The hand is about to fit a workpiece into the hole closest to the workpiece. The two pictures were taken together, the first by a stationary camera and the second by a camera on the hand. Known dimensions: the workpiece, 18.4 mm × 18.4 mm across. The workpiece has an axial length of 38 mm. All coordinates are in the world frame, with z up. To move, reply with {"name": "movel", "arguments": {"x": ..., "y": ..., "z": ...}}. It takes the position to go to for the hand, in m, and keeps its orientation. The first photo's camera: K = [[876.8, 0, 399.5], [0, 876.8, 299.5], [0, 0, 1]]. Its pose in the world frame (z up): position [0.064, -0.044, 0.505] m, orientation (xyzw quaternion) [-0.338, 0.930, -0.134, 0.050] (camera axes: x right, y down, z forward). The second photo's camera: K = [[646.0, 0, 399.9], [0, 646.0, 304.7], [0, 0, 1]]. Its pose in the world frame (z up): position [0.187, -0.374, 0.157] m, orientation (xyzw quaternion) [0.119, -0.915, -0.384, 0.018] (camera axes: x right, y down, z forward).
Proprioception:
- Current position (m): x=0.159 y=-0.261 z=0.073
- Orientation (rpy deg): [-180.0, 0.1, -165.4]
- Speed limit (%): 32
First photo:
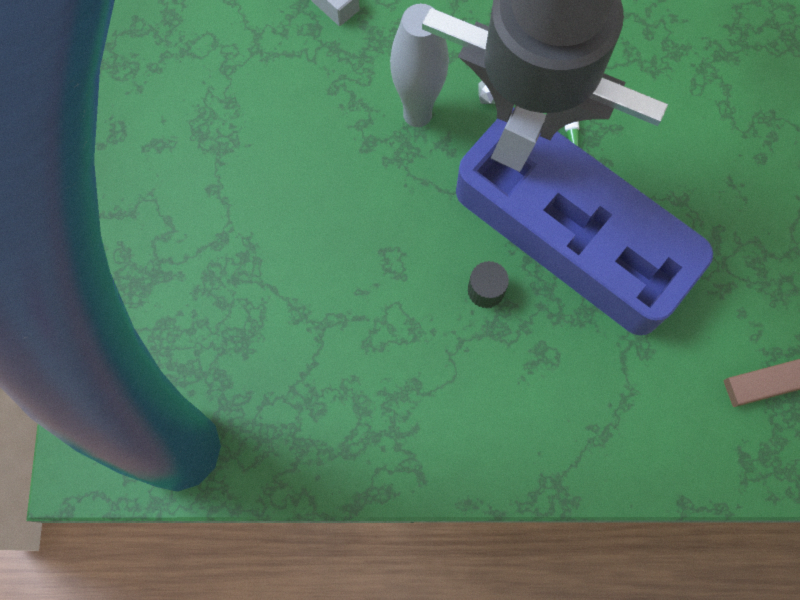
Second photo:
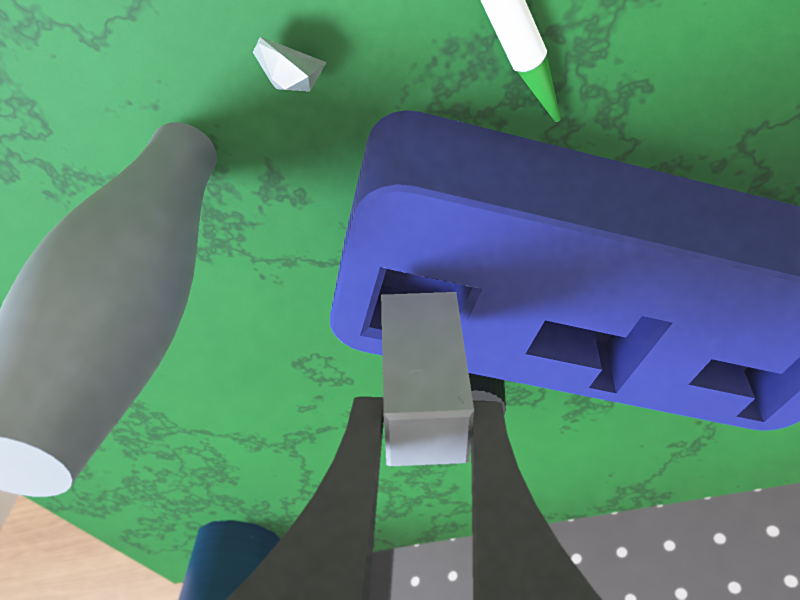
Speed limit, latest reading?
32%
